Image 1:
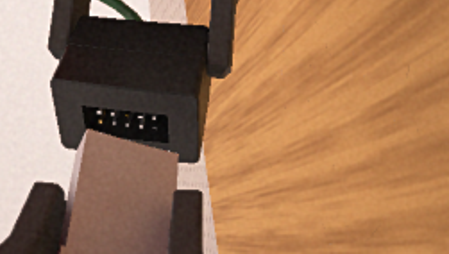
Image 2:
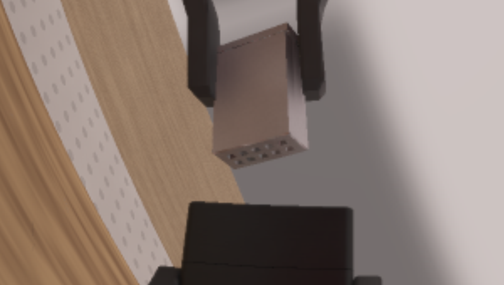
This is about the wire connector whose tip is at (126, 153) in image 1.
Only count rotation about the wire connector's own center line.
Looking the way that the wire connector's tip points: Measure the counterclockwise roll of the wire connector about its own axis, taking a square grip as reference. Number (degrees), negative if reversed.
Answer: -22
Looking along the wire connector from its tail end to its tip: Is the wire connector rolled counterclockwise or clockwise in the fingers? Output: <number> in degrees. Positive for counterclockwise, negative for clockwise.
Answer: -22
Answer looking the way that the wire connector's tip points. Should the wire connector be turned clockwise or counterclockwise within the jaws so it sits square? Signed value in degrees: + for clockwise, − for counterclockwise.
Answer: -22
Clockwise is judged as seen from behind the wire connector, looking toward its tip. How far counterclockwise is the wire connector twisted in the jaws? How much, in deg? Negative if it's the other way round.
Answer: -22
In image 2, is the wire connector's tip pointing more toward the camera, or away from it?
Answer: Toward
